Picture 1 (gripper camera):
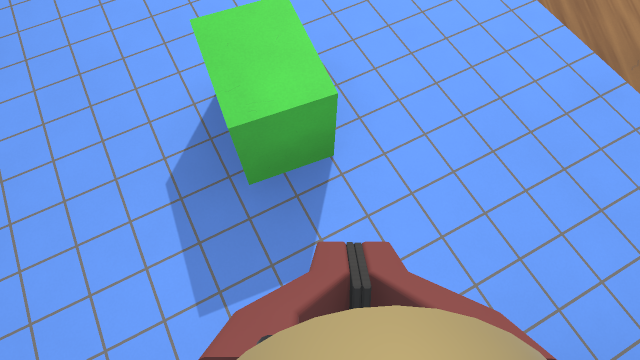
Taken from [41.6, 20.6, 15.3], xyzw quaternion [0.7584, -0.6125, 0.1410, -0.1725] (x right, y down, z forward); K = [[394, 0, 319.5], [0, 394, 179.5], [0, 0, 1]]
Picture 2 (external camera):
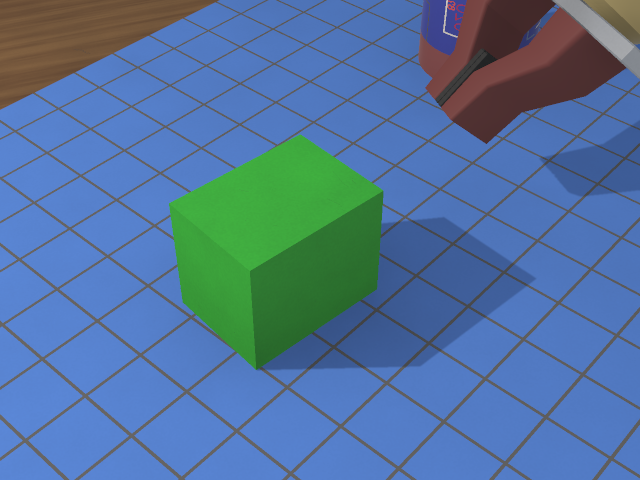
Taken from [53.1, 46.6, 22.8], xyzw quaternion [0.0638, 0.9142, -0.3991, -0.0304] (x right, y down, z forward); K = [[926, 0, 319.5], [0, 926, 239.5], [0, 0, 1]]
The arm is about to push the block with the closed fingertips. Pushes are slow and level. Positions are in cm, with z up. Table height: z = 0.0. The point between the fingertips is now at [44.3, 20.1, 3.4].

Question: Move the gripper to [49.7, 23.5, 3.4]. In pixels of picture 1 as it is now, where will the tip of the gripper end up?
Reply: [287, 110]

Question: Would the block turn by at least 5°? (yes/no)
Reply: no
